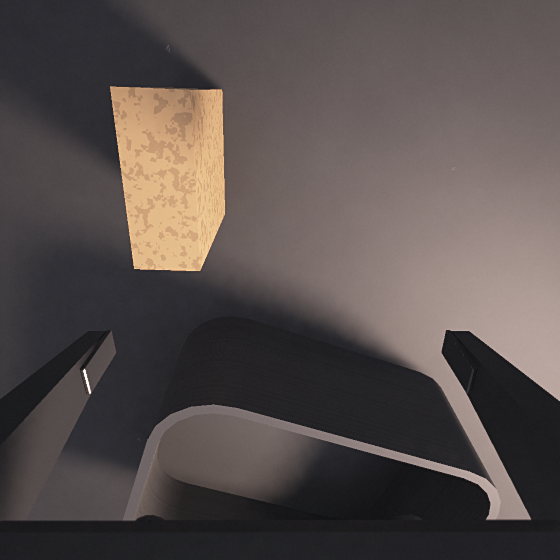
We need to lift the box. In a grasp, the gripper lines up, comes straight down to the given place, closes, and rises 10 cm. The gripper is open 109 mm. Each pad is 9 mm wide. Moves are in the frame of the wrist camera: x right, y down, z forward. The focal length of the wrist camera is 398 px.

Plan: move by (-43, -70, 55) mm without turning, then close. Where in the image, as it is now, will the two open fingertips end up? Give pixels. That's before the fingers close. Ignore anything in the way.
(72, 173) and (304, 173)

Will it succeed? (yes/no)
yes

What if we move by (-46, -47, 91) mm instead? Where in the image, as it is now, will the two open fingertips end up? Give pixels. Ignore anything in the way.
(100, 231) and (294, 231)

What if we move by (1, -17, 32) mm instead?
(149, 288) and (414, 288)
